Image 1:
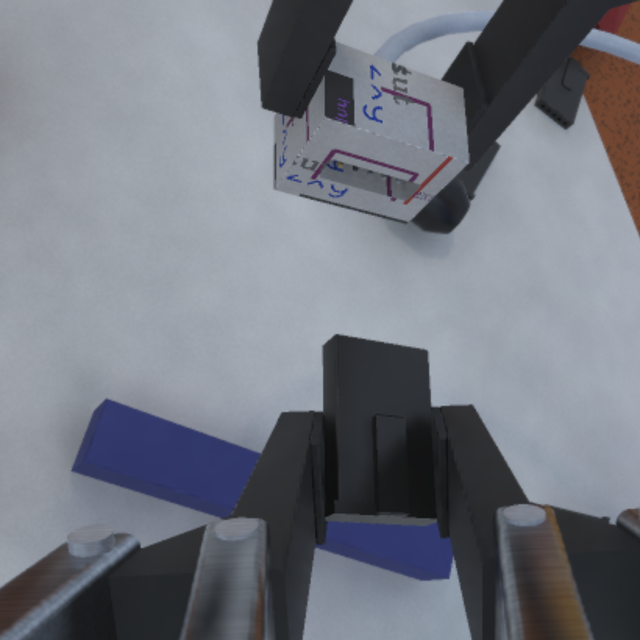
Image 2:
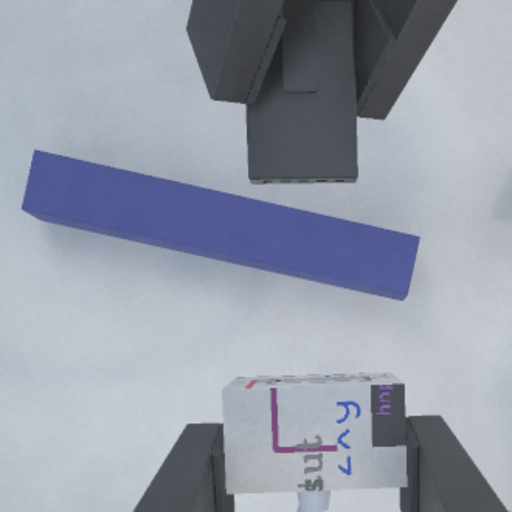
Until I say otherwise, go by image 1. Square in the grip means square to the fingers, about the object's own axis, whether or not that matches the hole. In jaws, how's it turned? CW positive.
+28°
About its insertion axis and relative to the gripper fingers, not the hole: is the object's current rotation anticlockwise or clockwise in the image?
clockwise
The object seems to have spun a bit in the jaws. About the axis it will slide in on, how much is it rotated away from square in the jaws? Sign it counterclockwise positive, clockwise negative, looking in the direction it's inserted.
-28°
